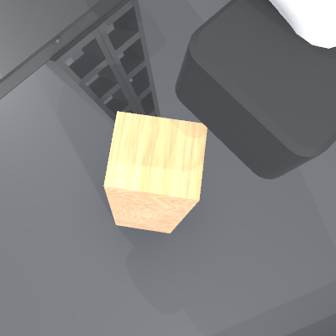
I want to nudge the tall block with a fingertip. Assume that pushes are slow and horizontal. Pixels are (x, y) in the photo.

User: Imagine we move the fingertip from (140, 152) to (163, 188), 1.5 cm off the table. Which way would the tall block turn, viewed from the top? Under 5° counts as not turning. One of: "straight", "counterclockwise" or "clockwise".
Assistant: clockwise
